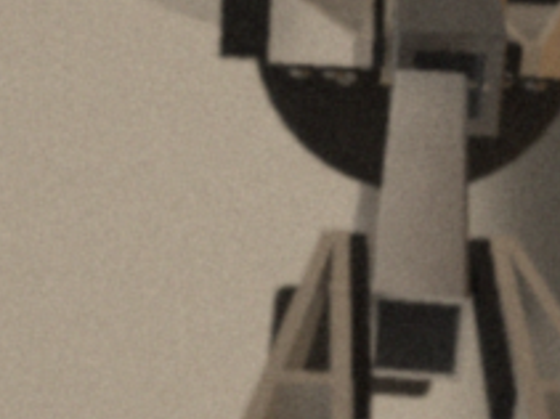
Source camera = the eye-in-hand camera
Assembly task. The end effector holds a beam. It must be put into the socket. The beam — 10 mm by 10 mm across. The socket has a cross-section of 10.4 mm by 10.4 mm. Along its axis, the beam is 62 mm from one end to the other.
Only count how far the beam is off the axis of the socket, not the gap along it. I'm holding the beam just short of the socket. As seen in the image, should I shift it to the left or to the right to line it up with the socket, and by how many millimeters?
To the right, 3.0 mm
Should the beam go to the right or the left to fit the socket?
It should go to the right.
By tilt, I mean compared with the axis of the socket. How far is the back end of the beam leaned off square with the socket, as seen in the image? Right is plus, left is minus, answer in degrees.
-2°
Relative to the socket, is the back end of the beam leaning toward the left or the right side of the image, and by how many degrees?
Toward the left side, 2 degrees
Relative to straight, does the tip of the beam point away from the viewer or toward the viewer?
away
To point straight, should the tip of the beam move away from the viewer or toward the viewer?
toward
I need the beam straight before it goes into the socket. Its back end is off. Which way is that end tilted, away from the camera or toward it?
Toward the camera.
